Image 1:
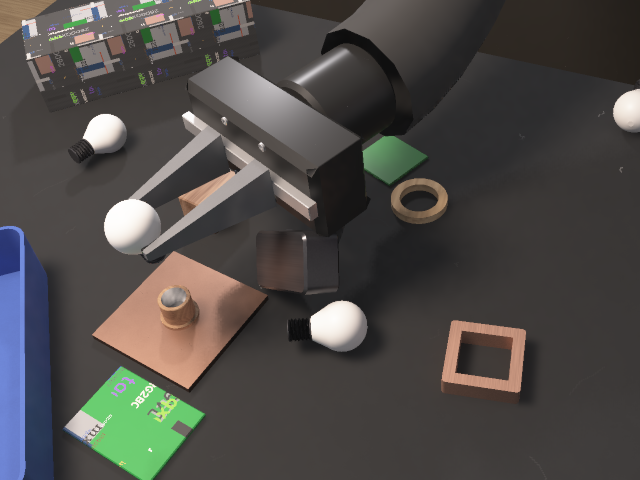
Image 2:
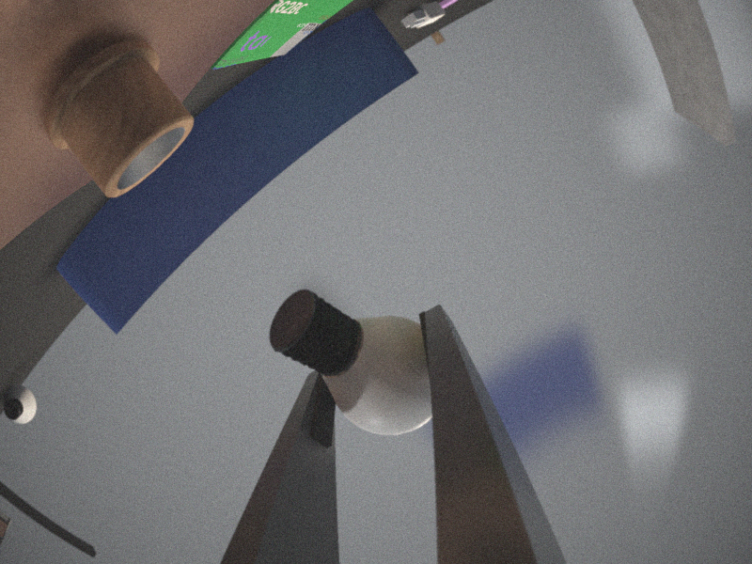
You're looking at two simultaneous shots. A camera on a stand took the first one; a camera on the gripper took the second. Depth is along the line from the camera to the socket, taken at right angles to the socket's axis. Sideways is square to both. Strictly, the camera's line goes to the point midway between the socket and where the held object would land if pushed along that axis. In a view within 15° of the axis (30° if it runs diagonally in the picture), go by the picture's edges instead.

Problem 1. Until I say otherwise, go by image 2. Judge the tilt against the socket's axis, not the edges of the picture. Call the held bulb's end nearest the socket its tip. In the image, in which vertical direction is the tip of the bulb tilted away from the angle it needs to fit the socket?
Down

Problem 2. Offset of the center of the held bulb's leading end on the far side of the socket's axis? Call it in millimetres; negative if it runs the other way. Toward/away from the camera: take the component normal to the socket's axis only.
0.8

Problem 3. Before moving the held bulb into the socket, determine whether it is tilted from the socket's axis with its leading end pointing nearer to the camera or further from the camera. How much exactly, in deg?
8° nearer

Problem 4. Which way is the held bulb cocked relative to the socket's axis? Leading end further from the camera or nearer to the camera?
nearer
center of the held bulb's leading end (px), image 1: x=155, y=253
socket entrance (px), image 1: x=173, y=297
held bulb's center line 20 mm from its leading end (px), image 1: x=141, y=237
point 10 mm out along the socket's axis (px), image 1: x=169, y=287
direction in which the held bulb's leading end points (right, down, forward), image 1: [0.20, 0.47, 0.86]
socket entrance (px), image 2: x=151, y=158
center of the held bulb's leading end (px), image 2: x=289, y=318
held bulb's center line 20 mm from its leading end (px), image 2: x=358, y=358
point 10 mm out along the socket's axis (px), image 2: x=185, y=200
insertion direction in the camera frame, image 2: [-0.57, -0.70, -0.42]
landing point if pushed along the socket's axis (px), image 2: x=148, y=162
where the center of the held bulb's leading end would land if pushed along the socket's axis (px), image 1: x=172, y=296

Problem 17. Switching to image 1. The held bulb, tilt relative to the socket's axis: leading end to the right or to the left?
right

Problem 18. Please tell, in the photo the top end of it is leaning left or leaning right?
left
